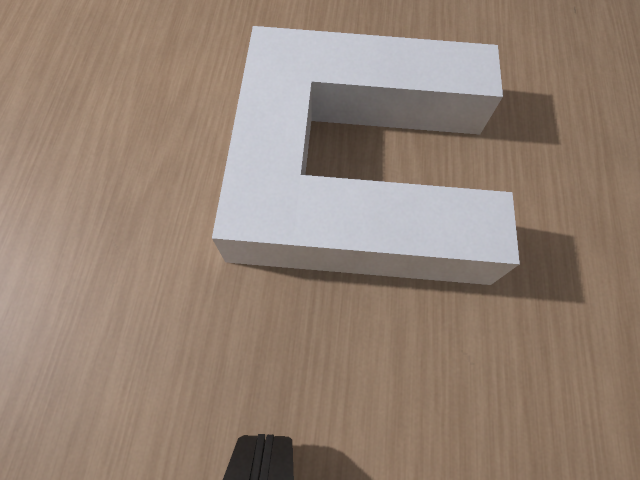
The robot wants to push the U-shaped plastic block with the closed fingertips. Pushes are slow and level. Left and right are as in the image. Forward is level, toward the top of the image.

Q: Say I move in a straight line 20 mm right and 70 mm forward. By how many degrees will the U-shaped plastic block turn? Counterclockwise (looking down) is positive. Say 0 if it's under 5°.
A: 0
